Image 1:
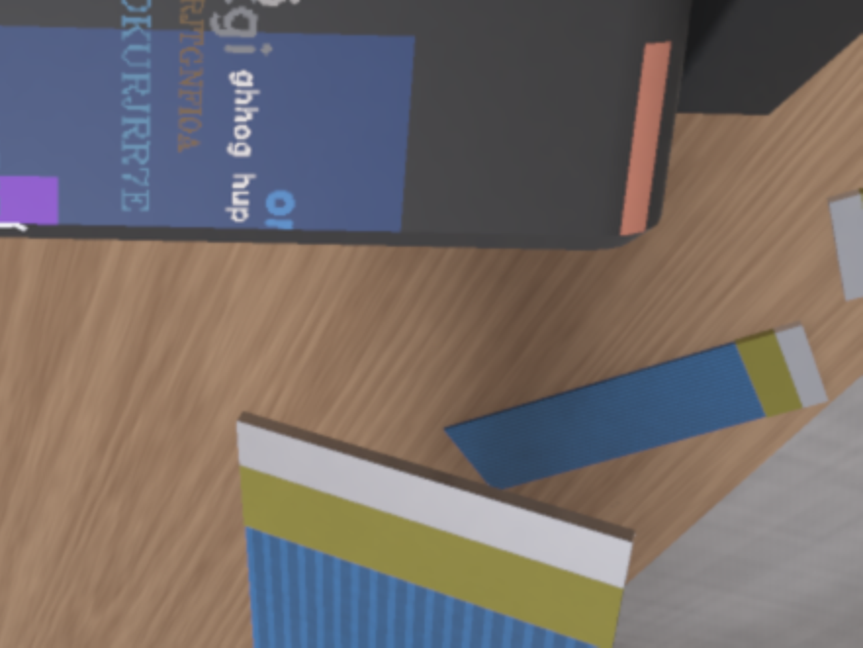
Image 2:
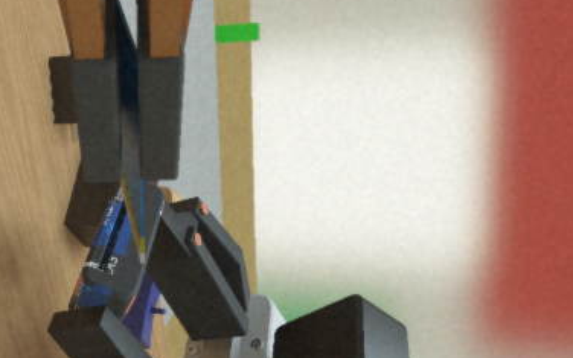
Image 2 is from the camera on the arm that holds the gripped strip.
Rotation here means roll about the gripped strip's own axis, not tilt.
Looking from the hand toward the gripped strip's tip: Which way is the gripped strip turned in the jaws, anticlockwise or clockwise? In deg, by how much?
10.9° anticlockwise

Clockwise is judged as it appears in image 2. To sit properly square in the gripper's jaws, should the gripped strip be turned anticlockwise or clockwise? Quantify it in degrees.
10.9° clockwise

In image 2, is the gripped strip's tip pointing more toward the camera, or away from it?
away

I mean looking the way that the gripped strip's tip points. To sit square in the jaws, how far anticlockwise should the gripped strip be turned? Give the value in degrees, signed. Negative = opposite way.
-10.9
